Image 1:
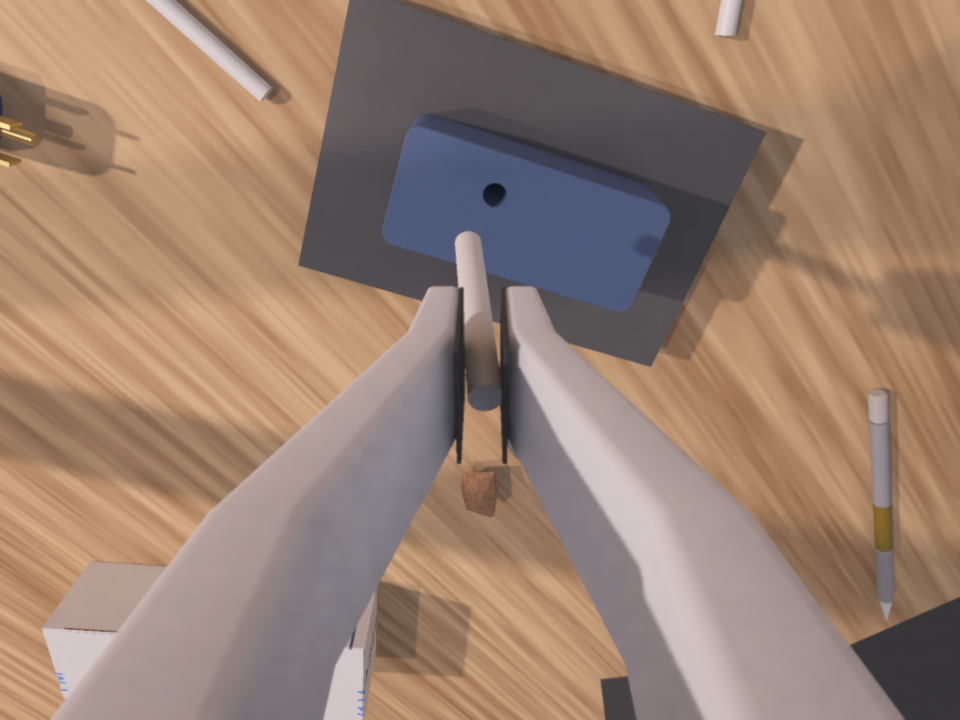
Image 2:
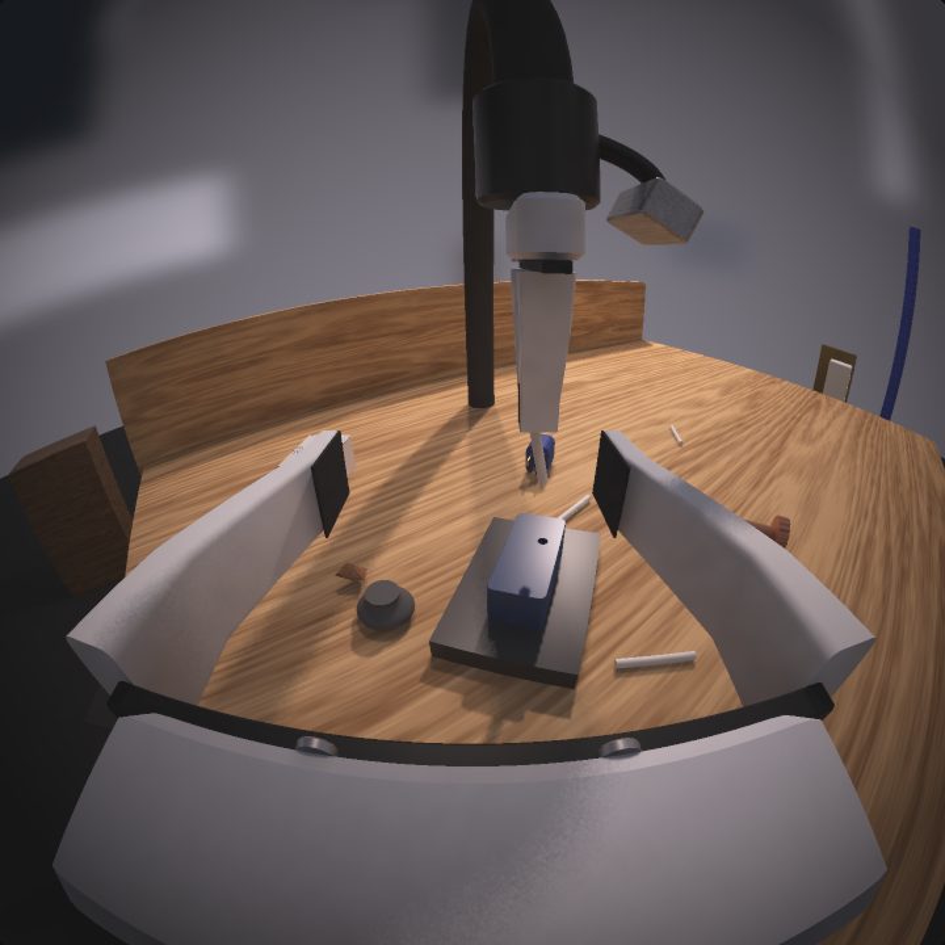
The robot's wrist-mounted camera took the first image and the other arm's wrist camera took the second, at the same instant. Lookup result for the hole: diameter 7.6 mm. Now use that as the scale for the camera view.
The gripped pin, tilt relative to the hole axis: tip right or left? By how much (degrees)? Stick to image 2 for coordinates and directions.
right, 10°
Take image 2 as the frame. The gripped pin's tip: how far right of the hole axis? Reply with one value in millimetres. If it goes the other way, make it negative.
-2.5
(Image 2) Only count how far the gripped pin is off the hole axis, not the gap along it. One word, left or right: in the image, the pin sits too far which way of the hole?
left
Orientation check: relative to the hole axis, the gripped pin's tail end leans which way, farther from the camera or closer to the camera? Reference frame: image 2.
closer
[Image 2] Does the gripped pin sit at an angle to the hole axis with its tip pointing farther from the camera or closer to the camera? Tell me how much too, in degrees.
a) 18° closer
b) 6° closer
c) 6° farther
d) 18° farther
c
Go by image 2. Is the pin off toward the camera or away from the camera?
away from the camera
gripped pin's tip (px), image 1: (468, 243)
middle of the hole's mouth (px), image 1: (494, 195)
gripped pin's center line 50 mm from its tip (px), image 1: (482, 370)
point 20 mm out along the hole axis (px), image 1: (495, 212)
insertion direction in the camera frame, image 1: [0.00, -0.46, 0.89]
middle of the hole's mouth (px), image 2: (542, 541)
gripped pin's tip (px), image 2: (543, 482)
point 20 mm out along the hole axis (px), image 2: (544, 518)
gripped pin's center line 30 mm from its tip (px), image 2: (536, 443)
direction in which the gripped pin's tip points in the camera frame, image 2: [0.23, 0.81, 0.54]
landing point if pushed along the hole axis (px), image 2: (539, 534)
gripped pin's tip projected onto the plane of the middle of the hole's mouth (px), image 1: (471, 199)
